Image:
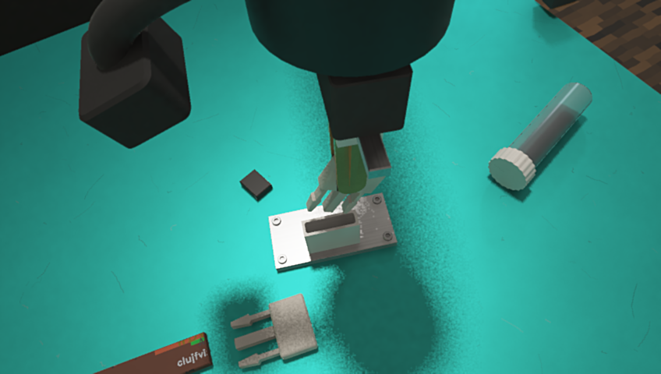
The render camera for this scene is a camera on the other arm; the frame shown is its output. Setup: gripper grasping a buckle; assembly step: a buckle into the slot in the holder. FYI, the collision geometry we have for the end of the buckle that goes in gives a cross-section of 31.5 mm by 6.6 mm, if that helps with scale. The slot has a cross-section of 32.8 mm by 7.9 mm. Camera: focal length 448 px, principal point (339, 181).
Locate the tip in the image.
(326, 208)

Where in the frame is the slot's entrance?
(330, 222)

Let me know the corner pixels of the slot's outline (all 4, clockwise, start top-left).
(304, 222), (353, 212), (356, 222), (306, 233)

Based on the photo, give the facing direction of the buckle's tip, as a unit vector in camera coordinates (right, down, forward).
[-0.43, 0.56, 0.70]

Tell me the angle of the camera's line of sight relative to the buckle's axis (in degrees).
41 degrees

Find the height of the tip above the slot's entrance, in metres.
0.0087 m

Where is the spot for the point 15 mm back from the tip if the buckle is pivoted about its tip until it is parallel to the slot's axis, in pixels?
(325, 196)

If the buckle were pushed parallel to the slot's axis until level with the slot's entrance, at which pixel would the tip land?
(327, 214)

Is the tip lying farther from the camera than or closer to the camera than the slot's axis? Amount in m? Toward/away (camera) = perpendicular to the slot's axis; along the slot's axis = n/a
farther, 0.0062 m

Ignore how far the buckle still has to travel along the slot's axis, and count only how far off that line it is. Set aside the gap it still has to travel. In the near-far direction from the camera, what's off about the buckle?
It's too far from the camera.

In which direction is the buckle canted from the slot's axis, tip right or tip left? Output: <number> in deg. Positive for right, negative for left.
-29

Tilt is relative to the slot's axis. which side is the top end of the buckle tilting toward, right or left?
right

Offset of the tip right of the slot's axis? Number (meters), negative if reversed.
-0.0005

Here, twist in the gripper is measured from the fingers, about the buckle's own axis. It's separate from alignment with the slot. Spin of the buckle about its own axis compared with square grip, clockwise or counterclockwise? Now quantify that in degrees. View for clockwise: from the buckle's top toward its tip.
0 degrees
